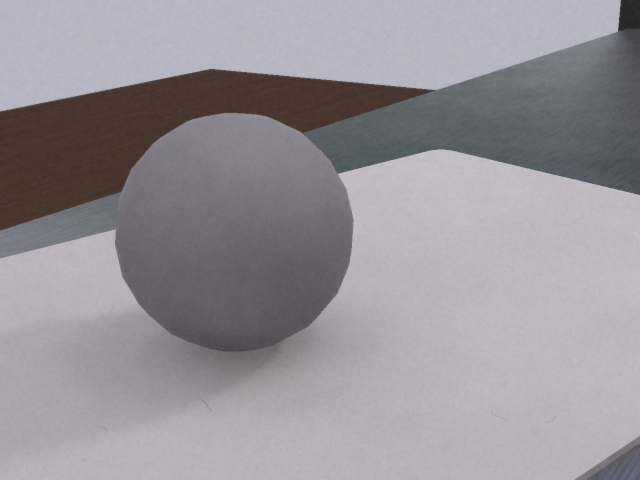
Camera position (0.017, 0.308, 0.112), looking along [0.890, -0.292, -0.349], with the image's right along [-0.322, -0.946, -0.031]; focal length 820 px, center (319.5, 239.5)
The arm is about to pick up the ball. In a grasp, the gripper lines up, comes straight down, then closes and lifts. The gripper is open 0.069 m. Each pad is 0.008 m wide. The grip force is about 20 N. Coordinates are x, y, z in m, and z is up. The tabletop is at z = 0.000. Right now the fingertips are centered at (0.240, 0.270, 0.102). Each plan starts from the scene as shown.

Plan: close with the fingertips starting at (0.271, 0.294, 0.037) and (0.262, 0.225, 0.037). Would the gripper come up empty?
Yes.

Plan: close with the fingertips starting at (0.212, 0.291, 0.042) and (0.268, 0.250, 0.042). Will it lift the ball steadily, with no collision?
Yes
